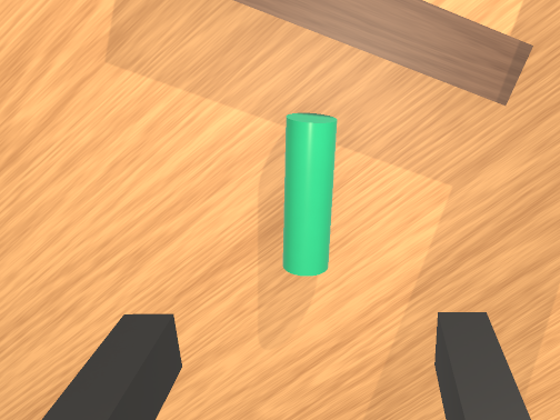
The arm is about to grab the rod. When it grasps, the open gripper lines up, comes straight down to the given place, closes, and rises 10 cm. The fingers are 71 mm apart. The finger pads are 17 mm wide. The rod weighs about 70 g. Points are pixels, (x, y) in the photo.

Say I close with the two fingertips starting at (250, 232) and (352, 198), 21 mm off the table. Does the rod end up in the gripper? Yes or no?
No
